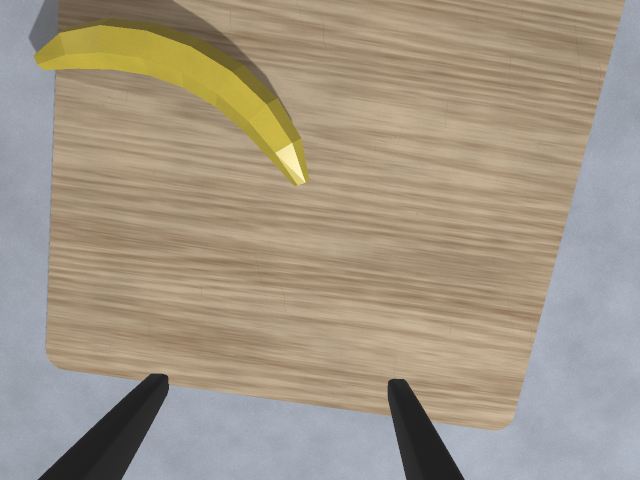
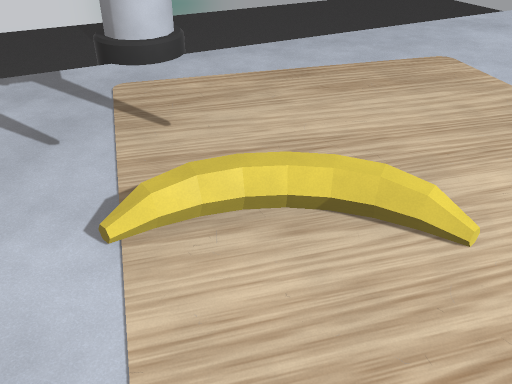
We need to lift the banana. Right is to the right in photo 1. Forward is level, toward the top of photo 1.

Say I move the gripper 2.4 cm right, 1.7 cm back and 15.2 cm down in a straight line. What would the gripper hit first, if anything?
Nothing
